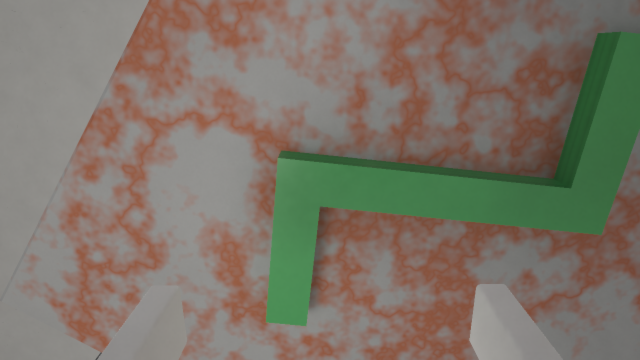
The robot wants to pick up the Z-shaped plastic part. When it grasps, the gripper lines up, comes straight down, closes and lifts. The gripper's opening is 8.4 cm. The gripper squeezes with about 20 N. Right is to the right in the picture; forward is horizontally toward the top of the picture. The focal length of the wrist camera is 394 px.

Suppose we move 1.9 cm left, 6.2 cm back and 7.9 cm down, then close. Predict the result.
It's held firmly, and lifts cleanly.

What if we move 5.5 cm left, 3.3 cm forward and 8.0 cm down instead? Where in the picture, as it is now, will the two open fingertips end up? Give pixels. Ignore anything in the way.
(118, 143) and (299, 141)
